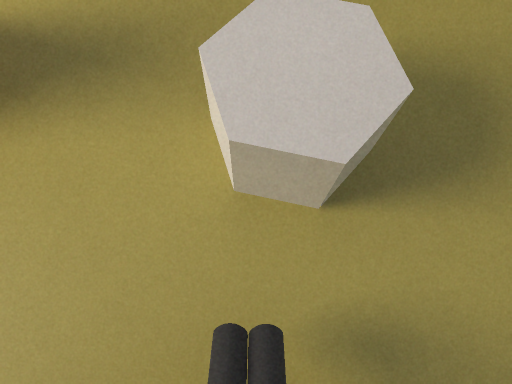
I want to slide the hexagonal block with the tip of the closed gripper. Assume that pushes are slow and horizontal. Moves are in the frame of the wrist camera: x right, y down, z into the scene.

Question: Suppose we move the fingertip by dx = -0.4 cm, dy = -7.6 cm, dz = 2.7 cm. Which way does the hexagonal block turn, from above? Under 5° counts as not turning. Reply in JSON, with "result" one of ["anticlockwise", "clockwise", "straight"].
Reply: {"result": "clockwise"}
